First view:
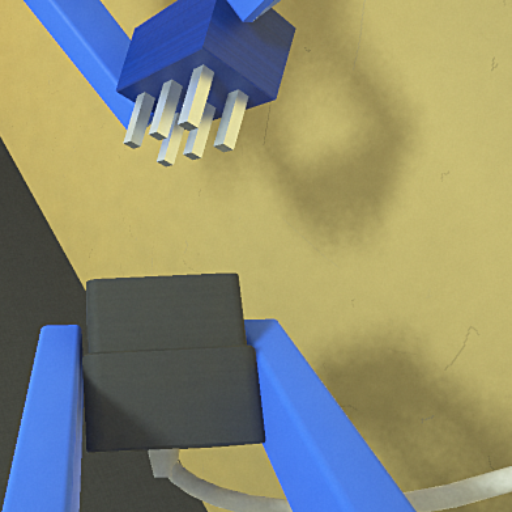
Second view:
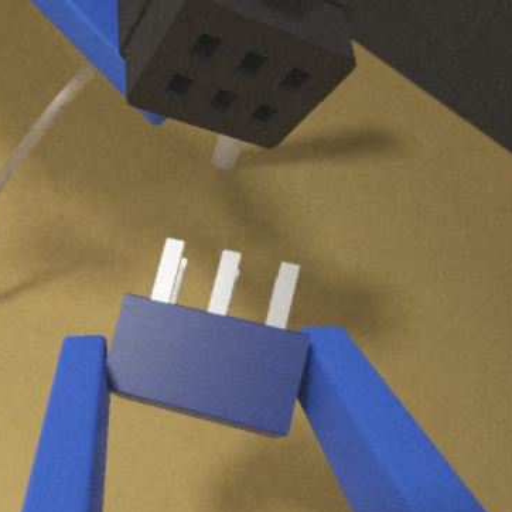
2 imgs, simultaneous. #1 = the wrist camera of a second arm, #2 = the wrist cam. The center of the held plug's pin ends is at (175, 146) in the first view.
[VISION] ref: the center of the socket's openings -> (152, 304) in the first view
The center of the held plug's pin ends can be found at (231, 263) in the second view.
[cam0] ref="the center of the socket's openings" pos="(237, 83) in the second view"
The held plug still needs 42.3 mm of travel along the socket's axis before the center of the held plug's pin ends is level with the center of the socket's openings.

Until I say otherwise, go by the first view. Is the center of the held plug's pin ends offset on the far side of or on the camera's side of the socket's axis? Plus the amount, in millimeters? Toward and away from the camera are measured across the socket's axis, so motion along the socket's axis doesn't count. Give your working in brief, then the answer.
The first view: leading end at (175, 146), socket at (152, 304)
The second view: leading end at (231, 263), socket at (237, 83)
Let g be the gap along the axis, d the offset away from the first view's camera, and s the offset to the right in the first view
s ≈ 9.3 mm
In the first view it looks 40.6 mm out along the axis: 0.97 g - 0.26 d + 0.01 s = 40.6
In the second view it looks 35.6 mm out along the axis: 0.72 g + 0.52 d + 0.46 s = 35.6
Solving: g = 42.2 mm, d = 1.8 mm
Answer: 1.8 mm to the far side
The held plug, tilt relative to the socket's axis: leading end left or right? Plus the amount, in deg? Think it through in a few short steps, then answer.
Leading end at (175, 146)
30 mm back along its center line: (206, 41)
If it were straight, that would be at (165, 48)
The difference has a component of 40.0 px right
At about 3.77 px/mm, that's 40.0 / 3.77 = 10.6 mm
Its rear end leans asin(10.6 / 30) = 21° that way, so its leading end points left
Answer: 21° left
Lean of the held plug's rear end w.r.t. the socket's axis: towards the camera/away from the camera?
Towards
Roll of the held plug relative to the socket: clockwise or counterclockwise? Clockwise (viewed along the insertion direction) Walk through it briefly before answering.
Across its leading end, its midline runs from (152, 133) to (197, 159)
Matched to the socket, that would run from (146, 138) to (204, 154)
So it's rolled about 32° counterclockwise
Answer: Counterclockwise
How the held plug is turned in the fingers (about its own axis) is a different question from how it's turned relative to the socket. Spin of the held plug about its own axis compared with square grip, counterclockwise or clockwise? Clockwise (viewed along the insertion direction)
Counterclockwise
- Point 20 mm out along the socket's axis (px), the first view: (145, 227)
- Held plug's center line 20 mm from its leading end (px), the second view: (209, 350)
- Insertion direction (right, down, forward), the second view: [-0.02, -0.93, 0.38]
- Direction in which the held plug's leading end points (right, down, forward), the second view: [0.26, -0.96, 0.13]
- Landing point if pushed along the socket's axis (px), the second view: (216, 111)
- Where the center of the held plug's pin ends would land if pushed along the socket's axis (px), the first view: (190, 302)
